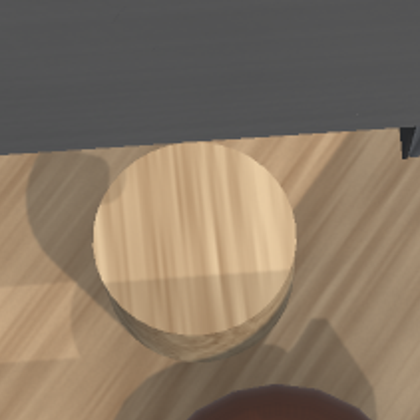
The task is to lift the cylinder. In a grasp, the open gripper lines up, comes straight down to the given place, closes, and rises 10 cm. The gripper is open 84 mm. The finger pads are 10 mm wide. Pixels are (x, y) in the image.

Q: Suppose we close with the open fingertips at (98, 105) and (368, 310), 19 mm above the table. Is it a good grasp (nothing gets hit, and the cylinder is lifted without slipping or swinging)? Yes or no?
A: Yes
